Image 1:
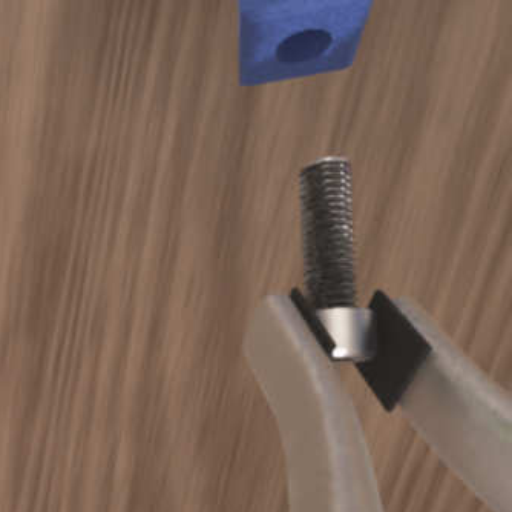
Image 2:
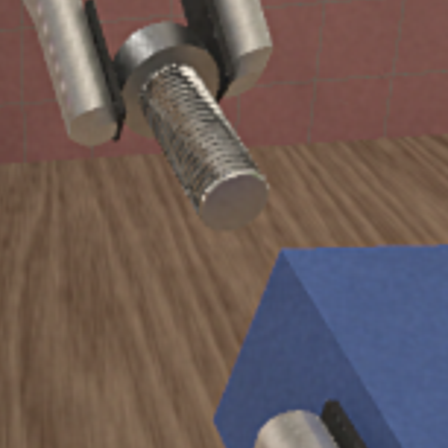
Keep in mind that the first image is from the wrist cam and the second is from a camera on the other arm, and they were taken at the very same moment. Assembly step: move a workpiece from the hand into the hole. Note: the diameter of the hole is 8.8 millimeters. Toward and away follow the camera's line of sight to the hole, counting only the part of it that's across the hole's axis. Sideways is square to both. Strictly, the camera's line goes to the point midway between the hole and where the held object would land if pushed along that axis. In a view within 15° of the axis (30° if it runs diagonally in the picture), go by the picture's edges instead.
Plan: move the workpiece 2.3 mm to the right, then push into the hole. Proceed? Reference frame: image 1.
Not yet. That move goes the wrong way. Shift the workpiece 2.3 mm to the left. Then push it straight in.
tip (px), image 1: (324, 166)
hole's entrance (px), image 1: (303, 46)
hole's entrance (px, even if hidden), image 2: (330, 326)
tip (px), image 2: (234, 203)
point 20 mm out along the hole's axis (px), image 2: (260, 212)
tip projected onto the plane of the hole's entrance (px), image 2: (307, 326)
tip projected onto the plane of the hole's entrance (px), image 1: (318, 43)
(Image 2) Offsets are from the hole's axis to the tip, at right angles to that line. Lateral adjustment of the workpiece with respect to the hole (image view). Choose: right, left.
Right
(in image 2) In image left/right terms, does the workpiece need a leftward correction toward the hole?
No
